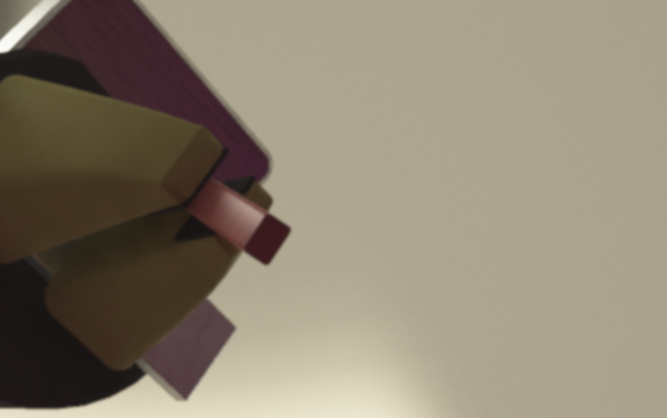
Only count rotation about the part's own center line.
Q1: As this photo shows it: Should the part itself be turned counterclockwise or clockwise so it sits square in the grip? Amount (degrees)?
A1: clockwise, 12°

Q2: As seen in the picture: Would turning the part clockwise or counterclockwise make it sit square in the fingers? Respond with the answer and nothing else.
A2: clockwise

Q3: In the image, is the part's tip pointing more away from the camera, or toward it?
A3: toward
